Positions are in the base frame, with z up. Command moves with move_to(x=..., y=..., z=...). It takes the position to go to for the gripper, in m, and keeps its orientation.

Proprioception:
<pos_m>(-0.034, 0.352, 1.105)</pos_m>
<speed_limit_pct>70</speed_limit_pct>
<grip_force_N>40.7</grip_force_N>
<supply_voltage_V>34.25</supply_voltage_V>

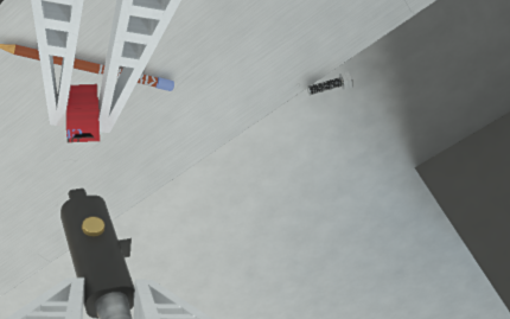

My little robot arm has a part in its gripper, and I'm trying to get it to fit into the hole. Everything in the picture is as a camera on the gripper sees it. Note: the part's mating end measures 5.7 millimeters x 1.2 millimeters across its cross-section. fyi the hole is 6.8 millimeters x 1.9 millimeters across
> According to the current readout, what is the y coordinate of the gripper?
0.352
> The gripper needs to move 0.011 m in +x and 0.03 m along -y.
move_to(x=-0.023, y=0.322, z=1.105)
